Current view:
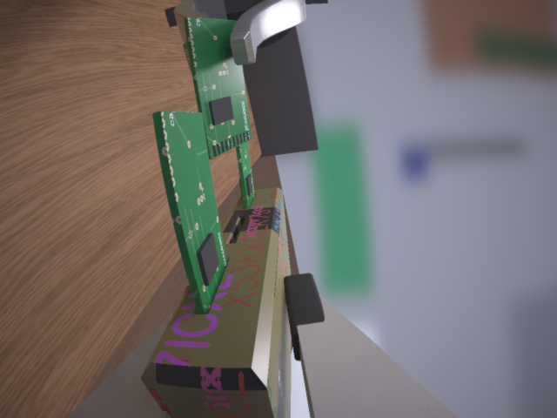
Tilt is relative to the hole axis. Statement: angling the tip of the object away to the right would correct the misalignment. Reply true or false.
false

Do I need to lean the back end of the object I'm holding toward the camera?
No.

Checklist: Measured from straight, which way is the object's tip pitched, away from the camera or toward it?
The tip is pitched 10° away from the camera.

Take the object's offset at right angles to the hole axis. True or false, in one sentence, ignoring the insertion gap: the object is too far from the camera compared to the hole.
True, it is too far from the camera.

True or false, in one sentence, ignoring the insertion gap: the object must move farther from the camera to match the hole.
False, it must not move farther from the camera.

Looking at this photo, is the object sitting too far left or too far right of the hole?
It's sitting too far right.

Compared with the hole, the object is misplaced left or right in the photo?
Right

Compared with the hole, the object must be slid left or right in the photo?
Left
